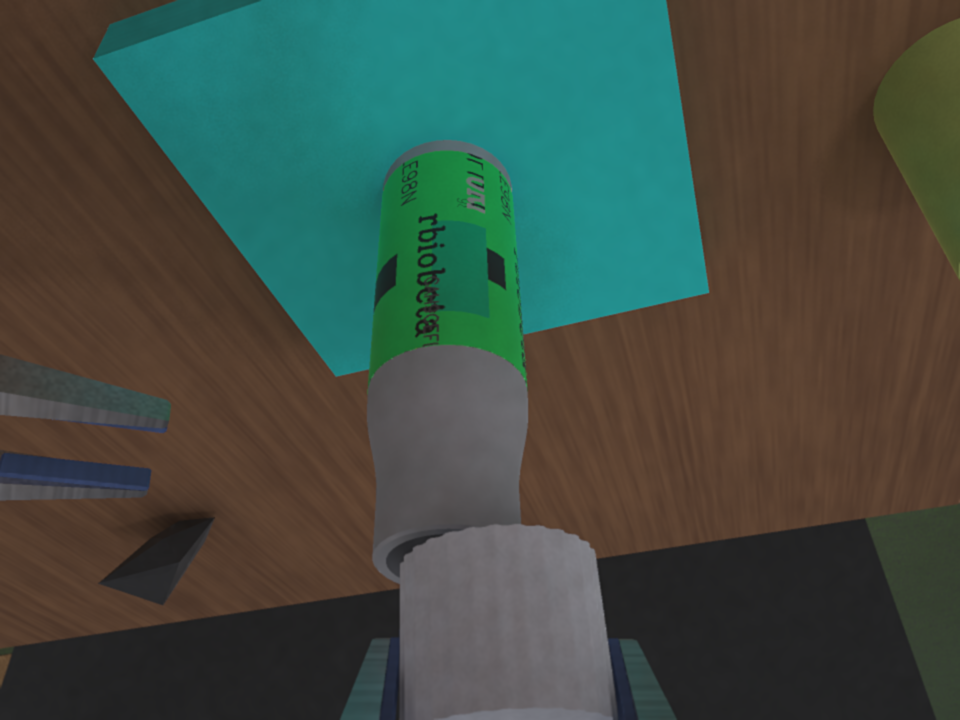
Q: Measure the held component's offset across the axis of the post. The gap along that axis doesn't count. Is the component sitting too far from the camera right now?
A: No

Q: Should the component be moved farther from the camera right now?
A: Yes

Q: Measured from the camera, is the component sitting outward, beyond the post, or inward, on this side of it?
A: Inward

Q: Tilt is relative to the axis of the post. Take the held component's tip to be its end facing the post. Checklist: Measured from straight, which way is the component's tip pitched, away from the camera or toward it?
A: The tip is pitched 3° toward the camera.

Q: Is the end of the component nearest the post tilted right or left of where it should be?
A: left

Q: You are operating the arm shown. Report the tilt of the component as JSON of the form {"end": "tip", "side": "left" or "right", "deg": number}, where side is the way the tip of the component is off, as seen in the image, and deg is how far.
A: {"end": "tip", "side": "left", "deg": 2}

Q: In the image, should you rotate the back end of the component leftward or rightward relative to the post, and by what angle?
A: Leftward, 2°

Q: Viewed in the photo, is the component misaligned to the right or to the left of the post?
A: Right

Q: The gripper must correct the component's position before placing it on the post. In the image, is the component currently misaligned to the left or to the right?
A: To the right

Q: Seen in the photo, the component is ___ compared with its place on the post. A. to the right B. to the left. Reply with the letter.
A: A
